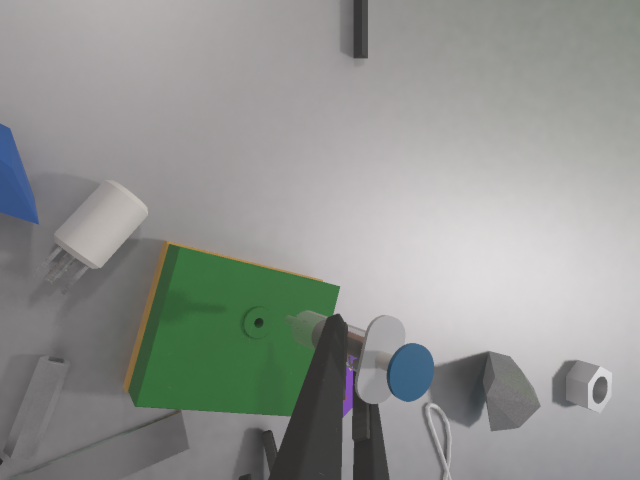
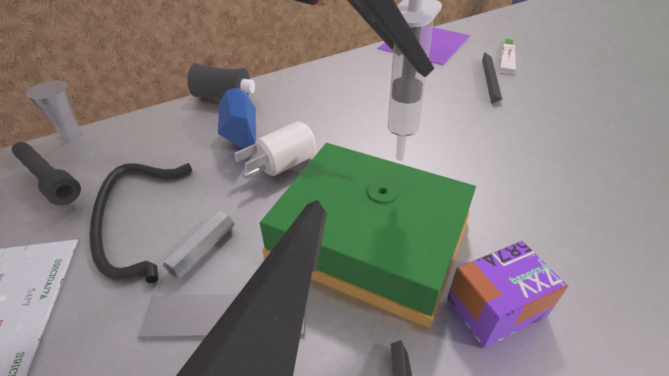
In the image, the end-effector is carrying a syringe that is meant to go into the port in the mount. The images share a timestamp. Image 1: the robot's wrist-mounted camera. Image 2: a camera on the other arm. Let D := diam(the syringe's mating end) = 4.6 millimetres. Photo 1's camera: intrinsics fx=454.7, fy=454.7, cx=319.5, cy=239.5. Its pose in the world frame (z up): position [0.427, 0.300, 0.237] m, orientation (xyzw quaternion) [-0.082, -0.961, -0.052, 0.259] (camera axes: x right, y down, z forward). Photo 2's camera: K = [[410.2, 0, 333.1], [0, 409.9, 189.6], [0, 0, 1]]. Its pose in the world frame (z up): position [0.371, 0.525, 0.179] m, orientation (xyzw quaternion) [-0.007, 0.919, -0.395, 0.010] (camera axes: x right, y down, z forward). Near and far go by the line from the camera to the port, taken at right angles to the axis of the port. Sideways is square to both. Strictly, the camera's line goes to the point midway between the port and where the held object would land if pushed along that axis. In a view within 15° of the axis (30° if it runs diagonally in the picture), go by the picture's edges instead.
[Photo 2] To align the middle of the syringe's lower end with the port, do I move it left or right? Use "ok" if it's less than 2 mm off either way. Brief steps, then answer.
Tip at (399, 158), port at (382, 190)
Gap along the axis ≈ 18.8 mm
Pushed straight in, it lands at (396, 185)
Its miss has a component of 13.1 px right
Scale that way ≈ 1.91 px/mm
Offset = 13.1 / 1.91 = 6.9 mm
Final answer: Left
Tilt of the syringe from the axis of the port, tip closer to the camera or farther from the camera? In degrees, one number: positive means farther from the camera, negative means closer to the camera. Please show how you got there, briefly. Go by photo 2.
If it were straight, the syringe would be seen about 51° from end-on
It's seen about 53° from end-on
Its back end leans 53 - 51 = 2° farther from the camera, so its tip points closer to the camera
Final answer: -2
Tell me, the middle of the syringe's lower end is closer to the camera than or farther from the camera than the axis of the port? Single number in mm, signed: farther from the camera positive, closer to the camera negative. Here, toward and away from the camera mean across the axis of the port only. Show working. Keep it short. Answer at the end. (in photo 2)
Photo 2: tip at (399, 158), port at (382, 190)
Photo 1: tip at (288, 319), port at (258, 322)
Let g be the gap along the axis, d the offset away from photo 2's camera, and s the offset to the right in photo 2
s ≈ 6.8 mm
In photo 2 it looks 16.9 mm out along the axis: 0.73 g + 0.69 d - 0.01 s = 16.9
In photo 1 it looks 11.1 mm out along the axis: 0.45 g - 0.49 d + 0.75 s = 11.1
Solving: g = 18.6 mm, d = 4.9 mm
Final answer: +4.9
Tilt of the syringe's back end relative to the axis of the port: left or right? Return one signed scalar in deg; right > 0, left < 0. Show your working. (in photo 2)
Tip at (399, 158)
50 mm back along its center line: (409, 63)
If it were straight, that would be at (411, 64)
The difference has a component of 1.8 px left
At about 2.43 px/mm, that's 1.8 / 2.43 = 0.7 mm
Its back end leans asin(0.7 / 50) = 1° that way, so its tip points right
Final answer: -1
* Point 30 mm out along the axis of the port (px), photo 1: (285, 337)
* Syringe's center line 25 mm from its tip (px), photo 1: (314, 330)
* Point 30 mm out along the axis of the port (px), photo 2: (386, 144)
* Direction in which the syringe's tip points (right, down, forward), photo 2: [0.02, 0.74, 0.67]
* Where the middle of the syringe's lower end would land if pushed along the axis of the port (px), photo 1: (271, 311)
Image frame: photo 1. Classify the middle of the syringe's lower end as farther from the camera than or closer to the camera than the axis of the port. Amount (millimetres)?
3.4 mm farther
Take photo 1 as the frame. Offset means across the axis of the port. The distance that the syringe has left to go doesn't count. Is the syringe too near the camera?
No
